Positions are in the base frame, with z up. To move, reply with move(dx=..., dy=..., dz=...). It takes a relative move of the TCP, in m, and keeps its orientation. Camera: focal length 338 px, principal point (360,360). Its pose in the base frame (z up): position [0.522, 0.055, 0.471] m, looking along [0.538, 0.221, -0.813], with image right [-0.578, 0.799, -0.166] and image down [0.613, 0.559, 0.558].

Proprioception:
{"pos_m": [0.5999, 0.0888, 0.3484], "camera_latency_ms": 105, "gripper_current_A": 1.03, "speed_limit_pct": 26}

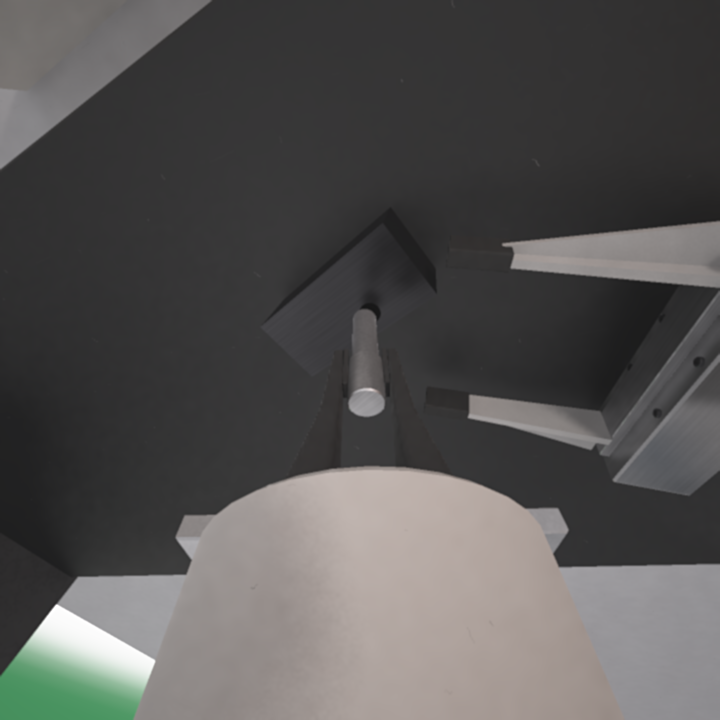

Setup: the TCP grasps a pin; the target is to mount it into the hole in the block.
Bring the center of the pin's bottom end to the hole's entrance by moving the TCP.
move(dx=0.0011, dy=0.0023, dz=-0.0120)

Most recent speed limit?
26%

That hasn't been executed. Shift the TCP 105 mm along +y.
move(dx=0.0000, dy=0.1050, dz=0.0000)
